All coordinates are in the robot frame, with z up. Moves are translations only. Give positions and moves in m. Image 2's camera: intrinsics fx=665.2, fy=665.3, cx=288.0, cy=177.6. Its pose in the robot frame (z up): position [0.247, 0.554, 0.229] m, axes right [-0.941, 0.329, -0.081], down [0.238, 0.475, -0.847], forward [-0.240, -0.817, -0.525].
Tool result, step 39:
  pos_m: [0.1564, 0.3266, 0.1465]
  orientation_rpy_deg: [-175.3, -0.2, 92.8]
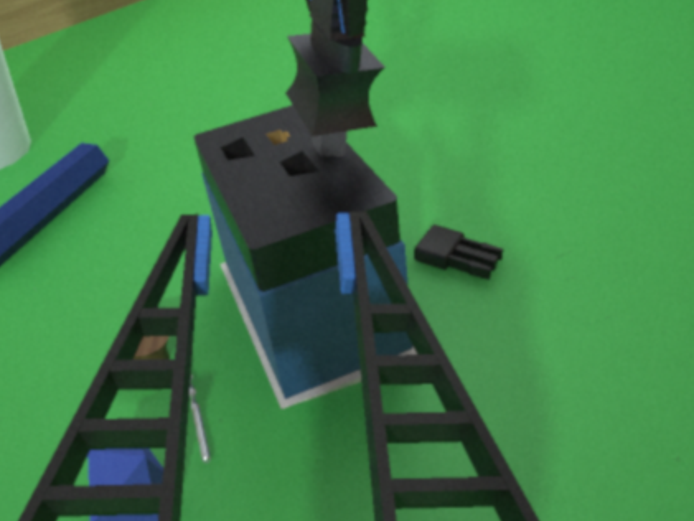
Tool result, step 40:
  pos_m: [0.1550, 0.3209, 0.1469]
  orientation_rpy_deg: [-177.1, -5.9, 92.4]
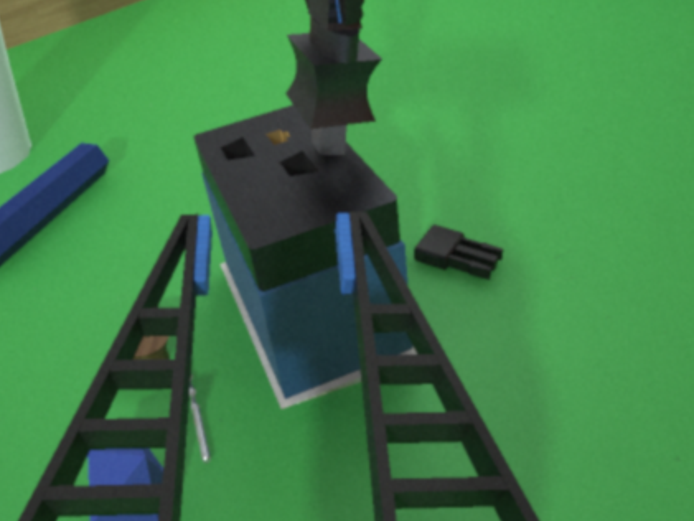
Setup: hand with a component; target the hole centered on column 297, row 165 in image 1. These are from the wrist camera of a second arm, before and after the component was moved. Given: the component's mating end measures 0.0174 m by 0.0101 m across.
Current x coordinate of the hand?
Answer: 0.1550
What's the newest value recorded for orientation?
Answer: [-177.1, -5.9, 92.4]
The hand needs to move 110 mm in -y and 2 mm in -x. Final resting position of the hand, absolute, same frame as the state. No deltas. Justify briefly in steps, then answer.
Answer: Now at [0.1550, 0.3209, 0.1469]
Move by [-0.0020, -0.1100, 0.0000]
x: 0.1550 - 0.0020 = 0.1530
y: 0.3209 - 0.1100 = 0.2109
z: 0.1469 + 0.0000 = 0.1469
Final answer: [0.1530, 0.2109, 0.1469]
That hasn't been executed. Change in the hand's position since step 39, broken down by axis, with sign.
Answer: [-0.0014, -0.0057, 0.0004]
